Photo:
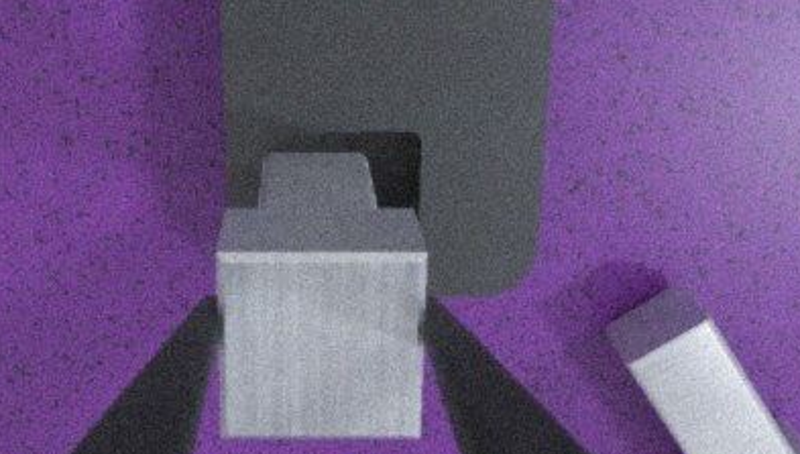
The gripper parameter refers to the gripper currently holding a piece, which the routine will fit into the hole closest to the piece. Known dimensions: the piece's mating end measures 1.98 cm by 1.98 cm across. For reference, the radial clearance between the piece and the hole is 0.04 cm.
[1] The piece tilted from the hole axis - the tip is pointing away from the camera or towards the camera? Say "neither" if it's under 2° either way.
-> neither
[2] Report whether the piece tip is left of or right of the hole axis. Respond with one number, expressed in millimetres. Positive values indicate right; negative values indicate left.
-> -11
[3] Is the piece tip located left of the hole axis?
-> Yes
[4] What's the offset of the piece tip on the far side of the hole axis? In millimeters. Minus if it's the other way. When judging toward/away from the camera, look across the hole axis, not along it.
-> 1
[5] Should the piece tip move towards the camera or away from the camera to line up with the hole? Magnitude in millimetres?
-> Towards, 1 mm
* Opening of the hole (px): (367, 182)
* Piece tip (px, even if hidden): (315, 201)
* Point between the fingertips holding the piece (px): (319, 305)
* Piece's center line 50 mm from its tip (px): (319, 304)
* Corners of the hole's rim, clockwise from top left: (315, 132), (421, 131), (418, 231), (315, 232)
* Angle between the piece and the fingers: 6°
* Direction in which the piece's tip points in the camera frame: [0.00, -0.33, 0.94]
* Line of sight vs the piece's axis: 18°
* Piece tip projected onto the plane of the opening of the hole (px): (314, 192)
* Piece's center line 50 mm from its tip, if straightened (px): (320, 309)
